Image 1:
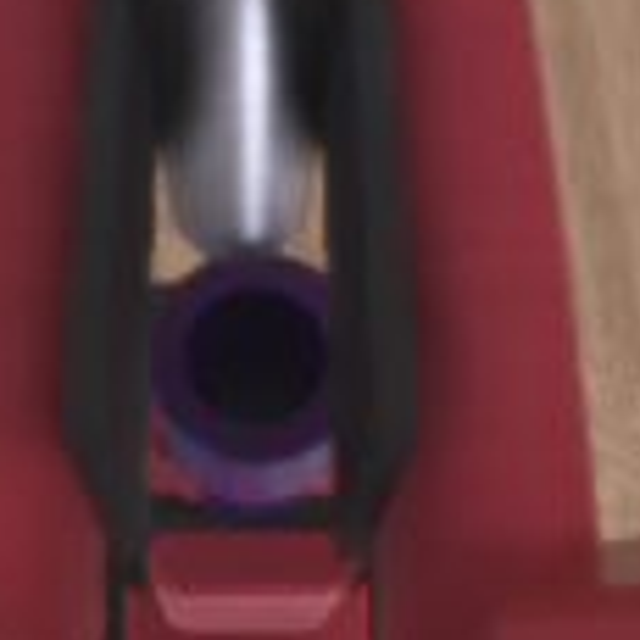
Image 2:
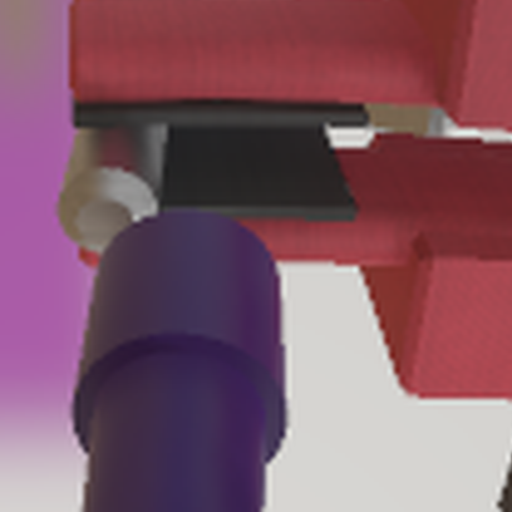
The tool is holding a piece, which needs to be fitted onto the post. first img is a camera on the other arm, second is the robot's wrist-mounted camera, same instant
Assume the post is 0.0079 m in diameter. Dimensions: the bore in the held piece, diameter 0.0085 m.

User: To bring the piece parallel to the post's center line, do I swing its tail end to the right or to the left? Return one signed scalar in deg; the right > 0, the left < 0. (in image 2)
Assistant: 0
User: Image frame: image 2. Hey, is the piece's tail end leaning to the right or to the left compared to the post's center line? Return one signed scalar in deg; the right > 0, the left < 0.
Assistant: 0
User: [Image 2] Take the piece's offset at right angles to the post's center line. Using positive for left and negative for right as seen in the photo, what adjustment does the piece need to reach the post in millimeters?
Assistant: +7 mm
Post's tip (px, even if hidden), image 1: [239, 206]
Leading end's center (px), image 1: [255, 354]
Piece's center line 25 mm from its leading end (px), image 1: [251, 436]
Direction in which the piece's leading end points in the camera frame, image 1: [0.00, -0.48, -0.88]
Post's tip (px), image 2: [105, 222]
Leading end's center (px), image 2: [187, 286]
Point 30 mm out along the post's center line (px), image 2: [59, 483]
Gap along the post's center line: 7 mm
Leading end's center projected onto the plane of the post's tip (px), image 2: [191, 235]
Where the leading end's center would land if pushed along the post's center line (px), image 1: [257, 319]
